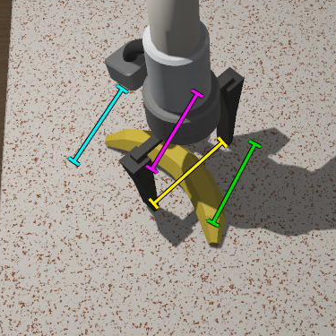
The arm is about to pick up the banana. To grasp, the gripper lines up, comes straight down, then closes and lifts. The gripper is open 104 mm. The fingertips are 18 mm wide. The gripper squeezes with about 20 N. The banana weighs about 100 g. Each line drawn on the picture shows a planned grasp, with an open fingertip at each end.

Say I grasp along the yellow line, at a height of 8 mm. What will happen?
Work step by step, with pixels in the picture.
Open fingertips: (153, 203) and (222, 142)
Way in: clear.
The fingers overlap it by 22 mm from their tips.
Width at the pads: 36 mm
Once gripped, the pads press on it head-on.
Weight: about 100 g
Center of mass: (177, 170), 9 mm horizontally from the middle of where it's gripped
The pads can hold that.
Answer: It's held firmly, and lifts cleanly.
